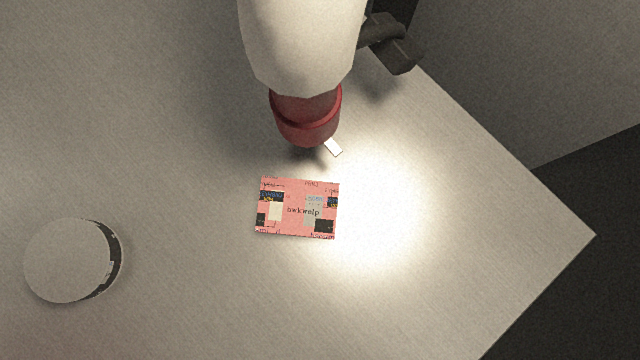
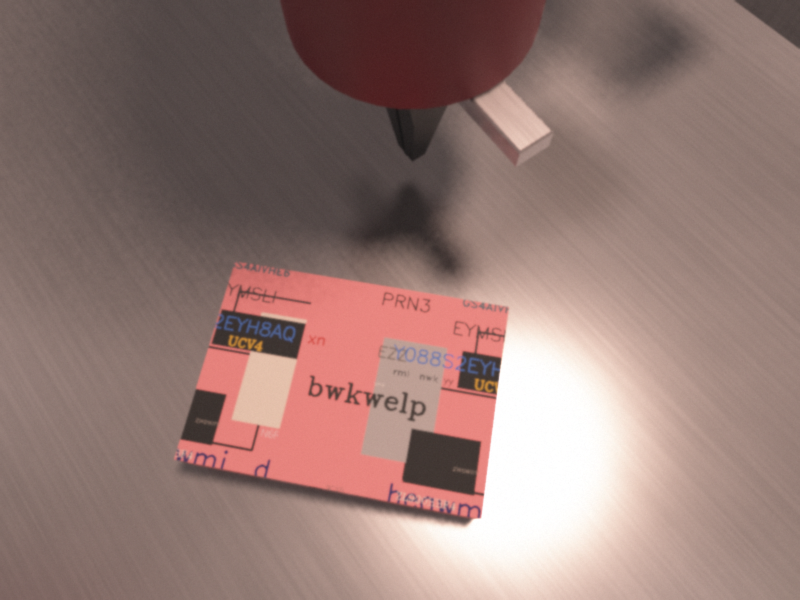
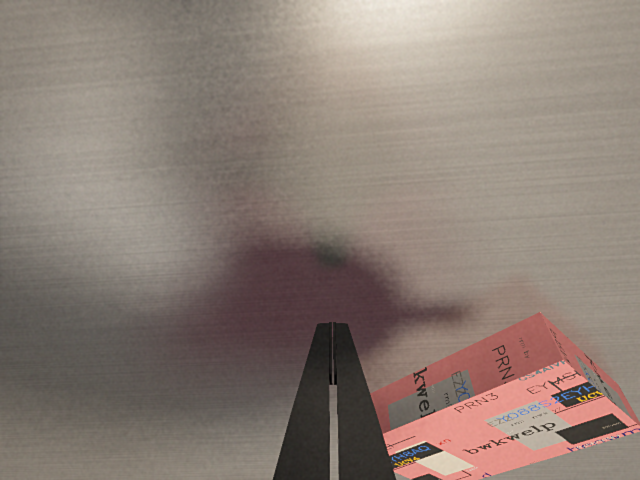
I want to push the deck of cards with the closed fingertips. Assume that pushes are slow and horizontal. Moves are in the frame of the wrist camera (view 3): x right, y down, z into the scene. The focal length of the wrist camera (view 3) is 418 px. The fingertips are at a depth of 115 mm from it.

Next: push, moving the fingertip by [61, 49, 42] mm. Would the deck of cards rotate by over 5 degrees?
No.

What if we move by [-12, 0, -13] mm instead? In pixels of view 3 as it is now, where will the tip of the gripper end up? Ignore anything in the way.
[283, 339]
